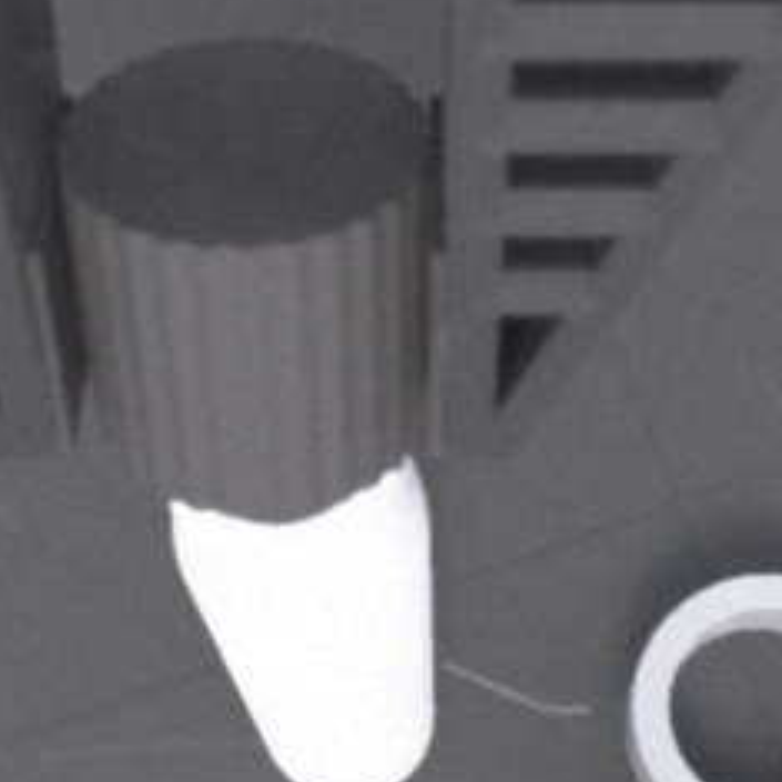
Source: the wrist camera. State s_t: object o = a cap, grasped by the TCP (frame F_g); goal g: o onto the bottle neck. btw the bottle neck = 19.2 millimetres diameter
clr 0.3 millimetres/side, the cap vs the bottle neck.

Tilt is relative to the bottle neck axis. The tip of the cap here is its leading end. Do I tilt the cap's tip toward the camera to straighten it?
No.

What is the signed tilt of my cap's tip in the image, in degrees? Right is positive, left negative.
-7.8°

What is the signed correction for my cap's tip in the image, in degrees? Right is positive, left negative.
7.8°

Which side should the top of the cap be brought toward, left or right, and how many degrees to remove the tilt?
Left, 7.8°

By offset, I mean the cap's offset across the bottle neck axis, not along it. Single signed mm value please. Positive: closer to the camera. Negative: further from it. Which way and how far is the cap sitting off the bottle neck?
1.3
